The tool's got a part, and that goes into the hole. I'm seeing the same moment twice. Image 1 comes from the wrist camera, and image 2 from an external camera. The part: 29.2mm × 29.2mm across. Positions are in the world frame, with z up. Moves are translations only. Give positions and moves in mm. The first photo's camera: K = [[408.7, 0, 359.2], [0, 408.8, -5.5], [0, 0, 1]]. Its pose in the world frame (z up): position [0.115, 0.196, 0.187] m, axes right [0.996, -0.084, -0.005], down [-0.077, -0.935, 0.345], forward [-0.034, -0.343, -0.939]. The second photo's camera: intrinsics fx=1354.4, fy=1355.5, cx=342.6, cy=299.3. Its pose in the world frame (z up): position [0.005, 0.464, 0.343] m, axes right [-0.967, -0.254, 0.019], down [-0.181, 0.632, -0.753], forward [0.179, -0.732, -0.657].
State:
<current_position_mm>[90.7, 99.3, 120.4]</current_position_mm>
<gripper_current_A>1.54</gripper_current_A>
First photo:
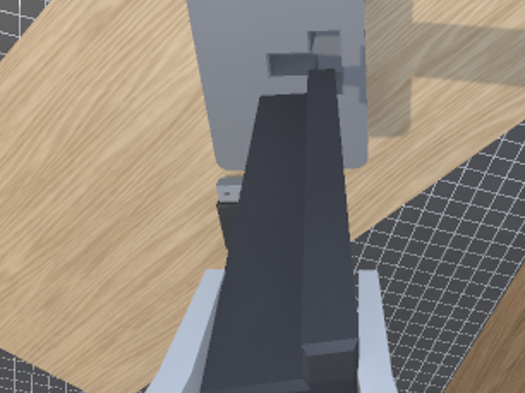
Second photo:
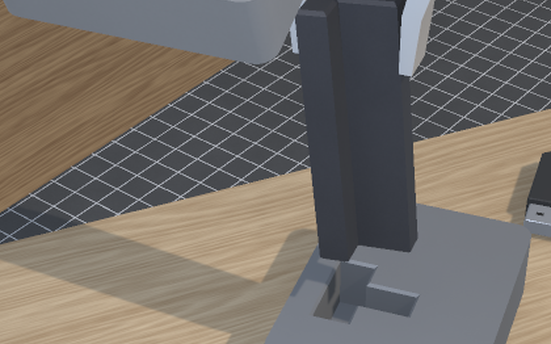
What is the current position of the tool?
[90.7, 99.3, 120.4]
